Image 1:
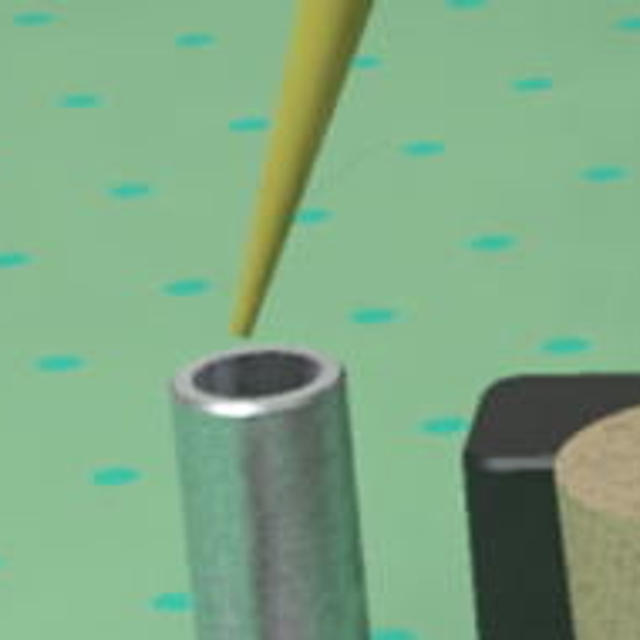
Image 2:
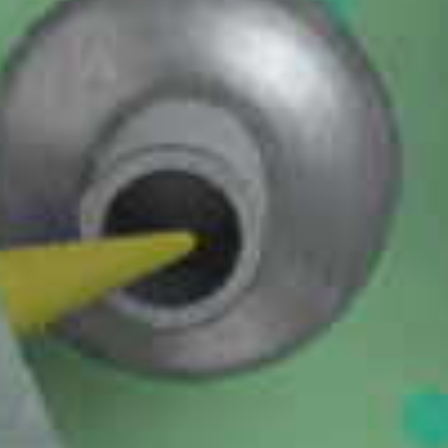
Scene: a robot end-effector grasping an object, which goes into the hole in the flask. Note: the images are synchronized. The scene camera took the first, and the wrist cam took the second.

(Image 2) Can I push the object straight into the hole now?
No. Tilt the object's rear end 20 degrees to the right, pivoting on its tip. Move the object 0.8 mm to the left. Then push it straight in.

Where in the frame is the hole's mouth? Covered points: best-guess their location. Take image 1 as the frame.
(257, 374)

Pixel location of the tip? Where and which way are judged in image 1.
(240, 334)

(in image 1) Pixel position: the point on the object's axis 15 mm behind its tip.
(298, 133)

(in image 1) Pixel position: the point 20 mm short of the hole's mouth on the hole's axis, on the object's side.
(228, 97)

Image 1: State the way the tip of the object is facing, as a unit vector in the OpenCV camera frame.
[-0.30, 0.86, 0.40]

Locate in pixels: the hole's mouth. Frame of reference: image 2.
(170, 238)

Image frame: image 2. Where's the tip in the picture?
(182, 242)

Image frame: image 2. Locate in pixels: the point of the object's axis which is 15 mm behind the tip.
(89, 270)

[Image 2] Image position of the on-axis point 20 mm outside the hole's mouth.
(163, 271)

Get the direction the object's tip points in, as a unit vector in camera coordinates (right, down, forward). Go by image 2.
[0.52, -0.14, 0.84]

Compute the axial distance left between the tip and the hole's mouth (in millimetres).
3.0

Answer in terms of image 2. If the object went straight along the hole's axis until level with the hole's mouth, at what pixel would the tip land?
(183, 238)

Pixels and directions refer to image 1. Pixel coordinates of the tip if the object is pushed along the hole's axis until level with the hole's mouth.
(244, 375)
